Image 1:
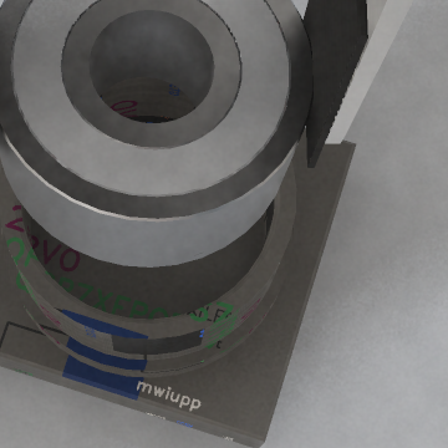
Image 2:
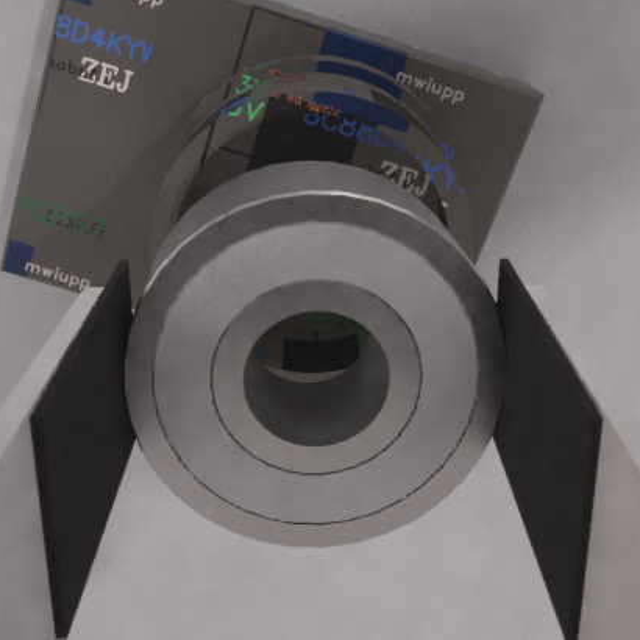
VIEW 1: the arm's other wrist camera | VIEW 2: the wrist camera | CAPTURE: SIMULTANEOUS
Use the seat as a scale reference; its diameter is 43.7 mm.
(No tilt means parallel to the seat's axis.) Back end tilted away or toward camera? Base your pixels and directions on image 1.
away
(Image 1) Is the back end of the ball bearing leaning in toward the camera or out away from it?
away
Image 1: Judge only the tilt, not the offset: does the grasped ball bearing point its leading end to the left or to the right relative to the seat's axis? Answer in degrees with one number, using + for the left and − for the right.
3
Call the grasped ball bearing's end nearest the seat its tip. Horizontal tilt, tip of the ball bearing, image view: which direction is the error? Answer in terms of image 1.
Left
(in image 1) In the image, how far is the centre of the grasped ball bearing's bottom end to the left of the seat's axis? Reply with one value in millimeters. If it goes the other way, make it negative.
0.3
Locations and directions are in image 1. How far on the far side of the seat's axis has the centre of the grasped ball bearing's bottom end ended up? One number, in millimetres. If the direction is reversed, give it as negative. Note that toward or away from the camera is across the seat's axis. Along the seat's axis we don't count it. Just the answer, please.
0.0
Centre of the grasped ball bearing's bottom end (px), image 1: (144, 127)
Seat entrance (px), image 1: (147, 193)
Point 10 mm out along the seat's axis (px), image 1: (147, 171)
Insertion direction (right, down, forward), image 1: [0.00, 0.18, 0.98]
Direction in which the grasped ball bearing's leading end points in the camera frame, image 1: [-0.06, 0.24, 0.97]
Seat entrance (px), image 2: (311, 251)
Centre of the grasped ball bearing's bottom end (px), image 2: (308, 324)
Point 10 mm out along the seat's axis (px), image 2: (311, 274)
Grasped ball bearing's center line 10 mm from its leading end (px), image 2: (312, 354)
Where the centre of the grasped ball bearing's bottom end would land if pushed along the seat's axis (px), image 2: (308, 251)
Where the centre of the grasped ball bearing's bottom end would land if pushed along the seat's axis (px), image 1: (145, 193)
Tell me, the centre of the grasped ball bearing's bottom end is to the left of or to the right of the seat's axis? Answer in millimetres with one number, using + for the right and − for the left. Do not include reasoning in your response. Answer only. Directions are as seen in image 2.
-0.3
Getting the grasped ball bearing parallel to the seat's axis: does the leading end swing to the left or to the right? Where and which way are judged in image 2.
Right
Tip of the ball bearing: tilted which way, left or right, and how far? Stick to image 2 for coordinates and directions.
3° to the left
